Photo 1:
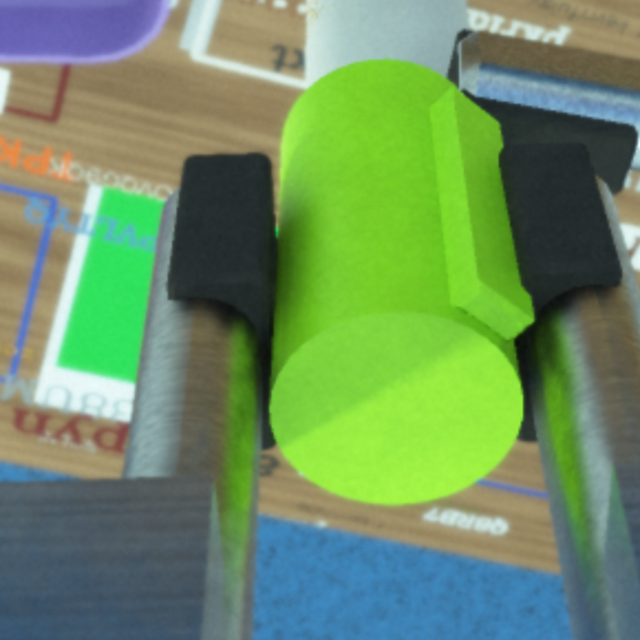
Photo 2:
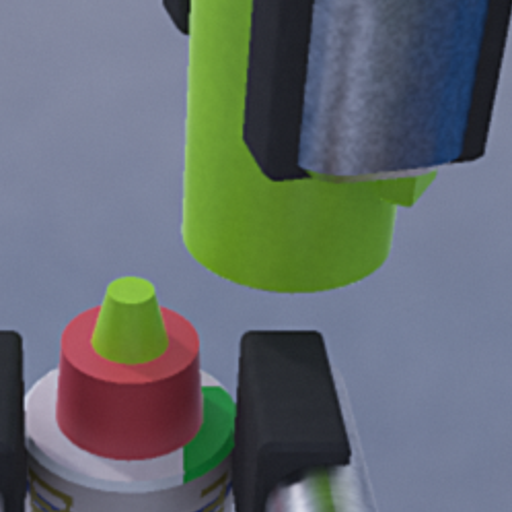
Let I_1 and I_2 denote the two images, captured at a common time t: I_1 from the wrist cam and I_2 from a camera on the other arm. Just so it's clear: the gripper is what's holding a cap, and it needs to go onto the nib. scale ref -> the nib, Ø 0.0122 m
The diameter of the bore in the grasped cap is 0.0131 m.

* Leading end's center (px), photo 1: (381, 145)
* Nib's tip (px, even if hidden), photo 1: (408, 261)
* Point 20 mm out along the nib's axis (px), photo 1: (421, 411)
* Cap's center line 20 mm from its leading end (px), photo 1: (389, 290)
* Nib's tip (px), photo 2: (130, 290)
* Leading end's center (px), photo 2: (285, 238)
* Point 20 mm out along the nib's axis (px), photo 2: (134, 45)
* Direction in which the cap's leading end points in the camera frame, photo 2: [0.00, 0.78, 0.63]
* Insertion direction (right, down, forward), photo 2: [0.00, 0.77, 0.63]
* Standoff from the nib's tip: 1.7 mm
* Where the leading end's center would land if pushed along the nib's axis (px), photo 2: (284, 255)
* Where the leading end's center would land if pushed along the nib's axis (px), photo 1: (380, 134)
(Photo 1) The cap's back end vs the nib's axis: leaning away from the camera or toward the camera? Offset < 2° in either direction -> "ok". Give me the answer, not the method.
ok
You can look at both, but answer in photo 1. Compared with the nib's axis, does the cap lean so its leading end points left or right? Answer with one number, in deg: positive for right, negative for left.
0
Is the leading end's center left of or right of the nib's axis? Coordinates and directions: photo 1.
Left
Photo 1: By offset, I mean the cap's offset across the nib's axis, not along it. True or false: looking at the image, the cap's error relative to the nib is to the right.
False
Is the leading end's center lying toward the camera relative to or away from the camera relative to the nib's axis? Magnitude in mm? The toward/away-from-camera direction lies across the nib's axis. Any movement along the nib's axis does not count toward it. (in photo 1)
13.2 mm toward
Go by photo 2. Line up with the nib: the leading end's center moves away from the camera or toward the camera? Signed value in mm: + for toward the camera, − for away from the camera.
5.9
